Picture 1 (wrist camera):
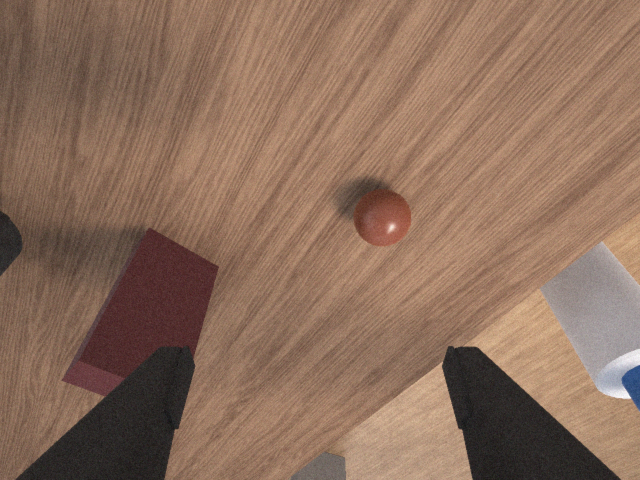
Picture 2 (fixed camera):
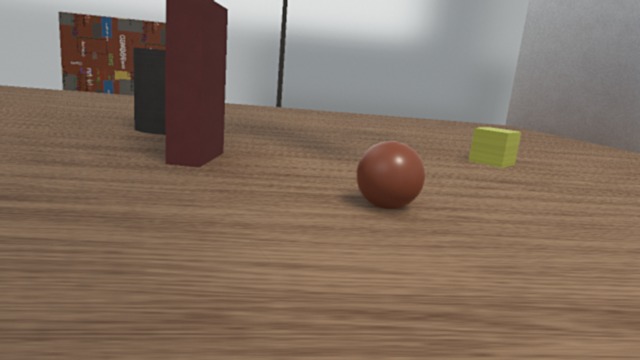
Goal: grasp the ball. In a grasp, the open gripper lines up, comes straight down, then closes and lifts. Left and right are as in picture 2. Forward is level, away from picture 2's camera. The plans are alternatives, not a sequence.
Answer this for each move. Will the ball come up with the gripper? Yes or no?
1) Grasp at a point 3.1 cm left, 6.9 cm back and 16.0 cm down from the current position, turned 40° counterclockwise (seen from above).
Yes
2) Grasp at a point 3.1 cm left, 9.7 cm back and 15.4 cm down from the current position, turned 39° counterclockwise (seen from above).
No
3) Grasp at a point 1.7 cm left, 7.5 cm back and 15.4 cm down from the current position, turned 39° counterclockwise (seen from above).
Yes
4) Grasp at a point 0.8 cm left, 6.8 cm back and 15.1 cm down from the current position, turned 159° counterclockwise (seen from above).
No
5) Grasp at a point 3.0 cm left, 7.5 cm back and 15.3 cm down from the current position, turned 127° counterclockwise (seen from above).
Yes
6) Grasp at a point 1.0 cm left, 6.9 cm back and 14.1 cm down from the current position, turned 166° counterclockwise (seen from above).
No
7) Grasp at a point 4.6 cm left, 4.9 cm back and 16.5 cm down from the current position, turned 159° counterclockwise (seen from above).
No
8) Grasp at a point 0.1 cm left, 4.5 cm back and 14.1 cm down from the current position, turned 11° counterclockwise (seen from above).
No
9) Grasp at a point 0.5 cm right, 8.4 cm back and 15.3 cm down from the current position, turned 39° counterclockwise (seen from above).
No
